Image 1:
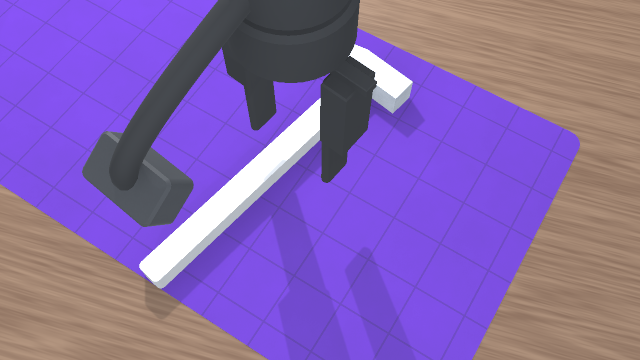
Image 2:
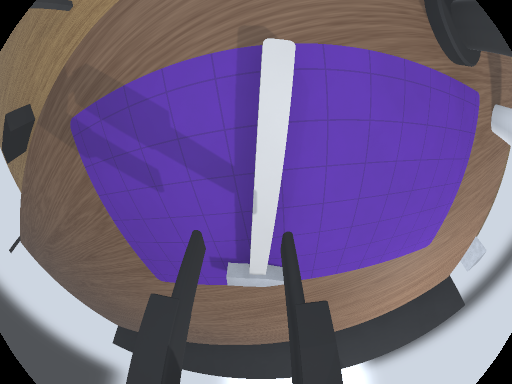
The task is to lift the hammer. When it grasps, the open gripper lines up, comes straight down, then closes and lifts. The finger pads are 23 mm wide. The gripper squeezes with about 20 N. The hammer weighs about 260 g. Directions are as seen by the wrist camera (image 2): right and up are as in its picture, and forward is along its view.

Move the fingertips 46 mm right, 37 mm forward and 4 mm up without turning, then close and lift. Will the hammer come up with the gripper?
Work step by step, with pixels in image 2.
Open fingertips: (263, 225) and (322, 224)
Their height above the table: 6 mm
Way in: a finger hits the hammer at (262, 226).
Answer: No
